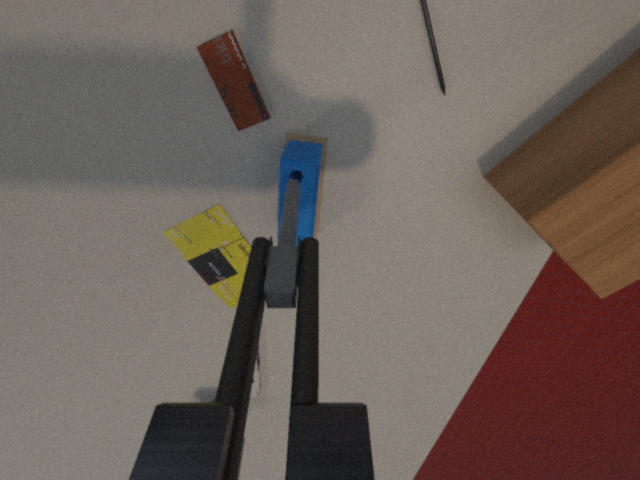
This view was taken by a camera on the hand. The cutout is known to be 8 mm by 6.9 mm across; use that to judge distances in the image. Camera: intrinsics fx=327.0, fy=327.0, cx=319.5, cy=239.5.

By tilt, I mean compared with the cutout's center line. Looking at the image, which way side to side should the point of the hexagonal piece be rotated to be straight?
Right
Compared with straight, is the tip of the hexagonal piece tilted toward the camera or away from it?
The tip is tilted 7° toward the camera.
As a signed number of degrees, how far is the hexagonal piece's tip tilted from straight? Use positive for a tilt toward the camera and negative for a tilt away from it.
+7°
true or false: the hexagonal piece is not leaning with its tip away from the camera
true
